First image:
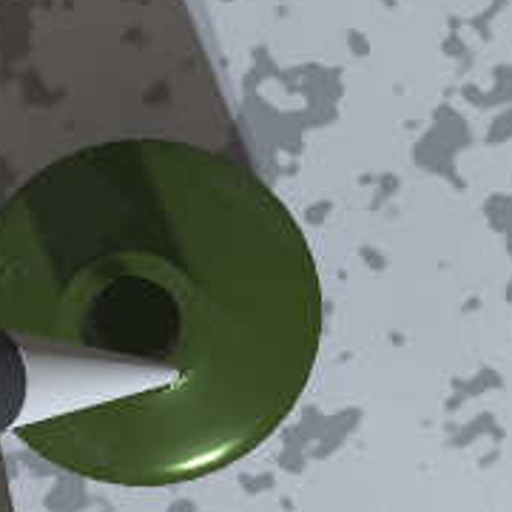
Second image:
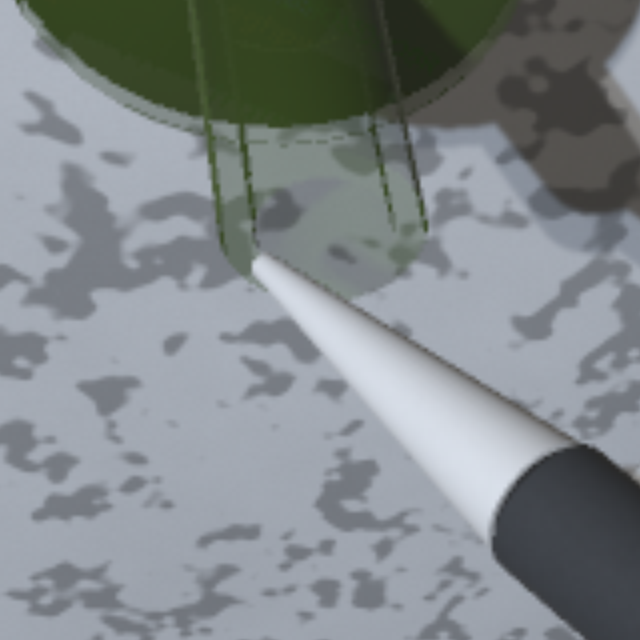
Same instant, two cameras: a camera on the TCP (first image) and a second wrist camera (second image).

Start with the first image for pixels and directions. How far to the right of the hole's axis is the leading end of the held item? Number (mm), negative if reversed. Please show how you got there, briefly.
Tip at (170, 373), hole at (129, 325)
Gap along the axis ≈ 8.0 mm
Pushed straight in, it lands at (171, 368)
Its miss has a component of 41.6 px to the right
Scale that way ≈ 8.27 px/mm
Offset = 41.6 / 8.27 = 5.0 mm
Final answer: 5.0

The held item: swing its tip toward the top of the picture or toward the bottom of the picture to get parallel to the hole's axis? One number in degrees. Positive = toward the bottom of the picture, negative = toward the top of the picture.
-2

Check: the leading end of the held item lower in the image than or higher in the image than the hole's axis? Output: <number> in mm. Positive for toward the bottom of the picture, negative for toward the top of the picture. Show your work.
Tip at (170, 373), hole at (129, 325)
Gap along the axis ≈ 8.0 mm
Pushed straight in, it lands at (171, 368)
Its miss has a component of 42.6 px toward the bottom of the picture
Scale that way ≈ 8.02 px/mm
Offset = 42.6 / 8.02 = 5.3 mm
Final answer: 5.3

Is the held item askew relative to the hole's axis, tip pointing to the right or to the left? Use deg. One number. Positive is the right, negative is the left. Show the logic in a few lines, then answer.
Tip at (170, 373)
30 mm back along its center line: (13, 378)
If it were straight, that would be at (170, 396)
The difference has a component of 158.9 px to the left
At about 9.97 px/mm, that's 158.9 / 9.97 = 15.9 mm
Its tail end leans asin(15.9 / 30) = 32° that way, so its tip points to the right
Final answer: 32
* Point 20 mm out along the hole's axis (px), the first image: (124, 333)
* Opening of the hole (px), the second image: (324, 230)
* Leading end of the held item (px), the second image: (262, 264)
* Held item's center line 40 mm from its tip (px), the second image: (588, 540)
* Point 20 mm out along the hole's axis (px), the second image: (354, 400)
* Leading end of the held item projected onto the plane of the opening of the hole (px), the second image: (252, 197)

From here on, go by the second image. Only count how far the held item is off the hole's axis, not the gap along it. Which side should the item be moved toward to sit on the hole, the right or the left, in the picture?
right

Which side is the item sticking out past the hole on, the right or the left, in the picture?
left
